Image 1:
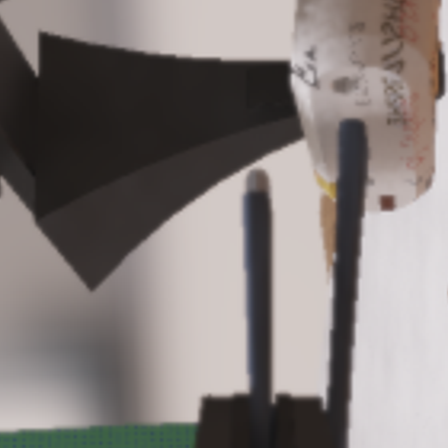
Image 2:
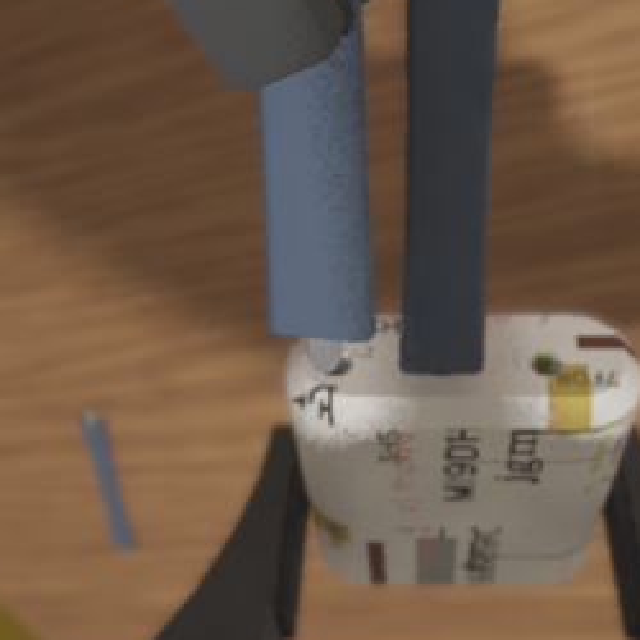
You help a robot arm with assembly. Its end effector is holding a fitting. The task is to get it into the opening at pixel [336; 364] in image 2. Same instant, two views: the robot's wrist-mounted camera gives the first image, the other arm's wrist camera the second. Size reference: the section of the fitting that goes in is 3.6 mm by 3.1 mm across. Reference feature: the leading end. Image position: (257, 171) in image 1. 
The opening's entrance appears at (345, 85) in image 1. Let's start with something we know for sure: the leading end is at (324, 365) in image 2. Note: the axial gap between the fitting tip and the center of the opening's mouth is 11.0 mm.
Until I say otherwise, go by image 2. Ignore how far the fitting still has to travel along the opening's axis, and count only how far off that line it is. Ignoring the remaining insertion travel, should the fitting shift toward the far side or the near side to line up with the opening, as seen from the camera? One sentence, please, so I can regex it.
It should shift toward the far side.
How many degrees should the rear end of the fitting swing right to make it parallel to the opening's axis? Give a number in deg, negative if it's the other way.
-3.8
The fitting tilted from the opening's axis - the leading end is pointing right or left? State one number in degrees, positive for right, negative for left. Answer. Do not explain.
-3.8
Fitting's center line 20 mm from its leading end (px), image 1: (259, 329)
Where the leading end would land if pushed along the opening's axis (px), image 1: (264, 91)
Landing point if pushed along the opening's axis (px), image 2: (334, 436)
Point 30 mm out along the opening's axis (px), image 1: (331, 317)
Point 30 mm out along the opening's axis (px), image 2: (305, 114)
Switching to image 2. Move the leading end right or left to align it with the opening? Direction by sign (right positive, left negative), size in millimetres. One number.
1.2
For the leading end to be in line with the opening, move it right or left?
Right
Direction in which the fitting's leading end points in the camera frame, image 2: [-0.05, 0.63, 0.78]
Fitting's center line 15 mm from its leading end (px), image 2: (318, 227)
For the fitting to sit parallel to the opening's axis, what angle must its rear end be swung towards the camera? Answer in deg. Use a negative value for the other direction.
4.0
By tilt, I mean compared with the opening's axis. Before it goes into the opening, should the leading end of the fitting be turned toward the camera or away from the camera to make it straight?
away
